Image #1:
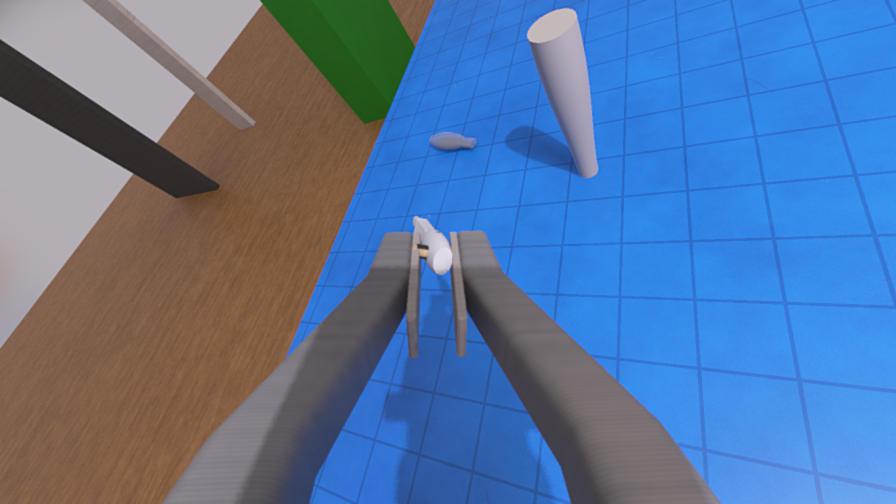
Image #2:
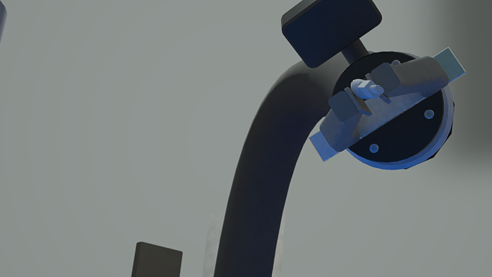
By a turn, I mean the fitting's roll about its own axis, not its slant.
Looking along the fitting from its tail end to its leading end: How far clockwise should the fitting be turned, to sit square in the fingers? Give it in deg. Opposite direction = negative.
-13
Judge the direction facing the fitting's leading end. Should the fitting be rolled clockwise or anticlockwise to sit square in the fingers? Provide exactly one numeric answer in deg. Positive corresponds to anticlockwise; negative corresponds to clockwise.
-13
